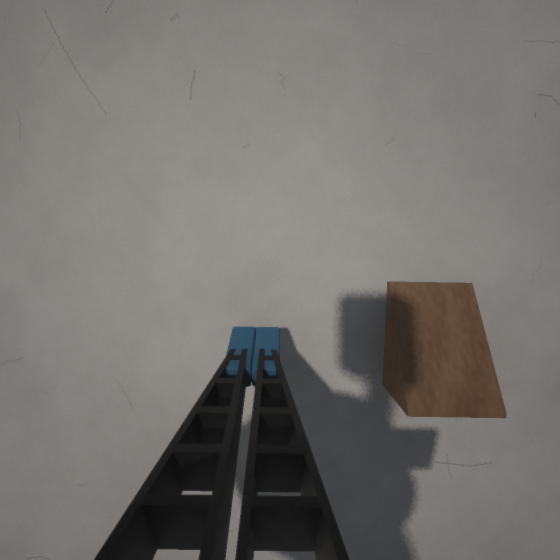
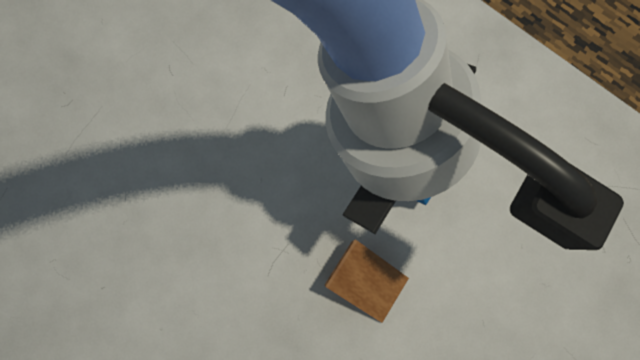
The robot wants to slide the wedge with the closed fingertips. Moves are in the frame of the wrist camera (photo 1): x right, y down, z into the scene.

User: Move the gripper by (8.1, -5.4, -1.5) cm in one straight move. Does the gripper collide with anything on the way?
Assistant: No

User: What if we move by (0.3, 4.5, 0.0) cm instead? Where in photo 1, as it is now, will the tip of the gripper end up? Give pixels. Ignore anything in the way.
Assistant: (263, 435)

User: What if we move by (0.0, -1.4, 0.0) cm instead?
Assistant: (256, 304)

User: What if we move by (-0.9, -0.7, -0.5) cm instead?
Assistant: (234, 320)
